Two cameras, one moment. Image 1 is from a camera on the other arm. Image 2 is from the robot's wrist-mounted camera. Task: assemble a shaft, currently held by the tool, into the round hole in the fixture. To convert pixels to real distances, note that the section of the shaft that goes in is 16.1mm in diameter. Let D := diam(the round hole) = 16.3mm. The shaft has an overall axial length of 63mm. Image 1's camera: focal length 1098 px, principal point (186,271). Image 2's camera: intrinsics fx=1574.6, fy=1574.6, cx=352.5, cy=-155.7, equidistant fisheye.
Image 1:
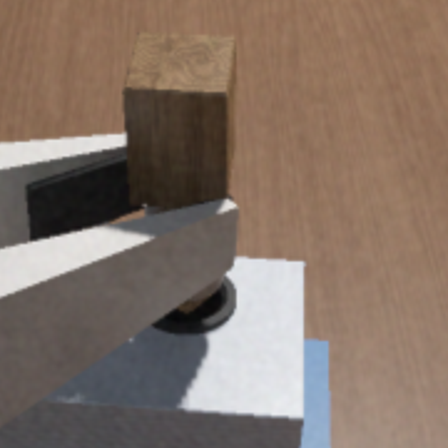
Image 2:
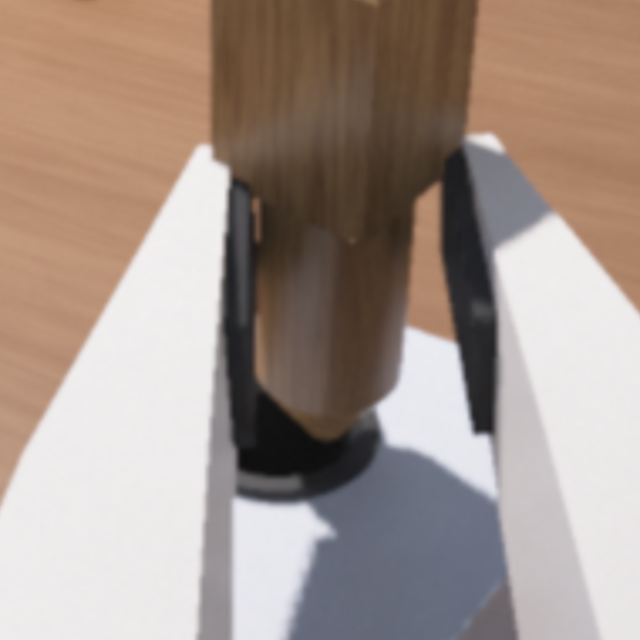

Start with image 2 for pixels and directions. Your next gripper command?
Swing the shaft's top 3° left and 4° farther from the camera, pivoting on its lower end. Move the shaft 5.0 mm left and 2.9 mm farther from the camera. Then slide it straight in.
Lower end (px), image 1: (186,305)
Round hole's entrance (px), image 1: (185,294)
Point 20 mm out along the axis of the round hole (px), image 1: (187,221)
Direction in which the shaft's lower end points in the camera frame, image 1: [0.02, 0.71, 0.71]
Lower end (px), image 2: (326,427)
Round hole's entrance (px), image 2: (281,425)
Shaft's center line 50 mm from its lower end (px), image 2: (344,50)
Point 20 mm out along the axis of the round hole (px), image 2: (273,285)
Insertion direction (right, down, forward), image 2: [0.02, 0.95, 0.33]
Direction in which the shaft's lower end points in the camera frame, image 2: [-0.04, 0.92, 0.39]
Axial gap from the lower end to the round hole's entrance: 1.8 mm
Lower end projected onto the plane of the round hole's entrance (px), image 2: (326,439)
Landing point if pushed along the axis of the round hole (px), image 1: (186,311)
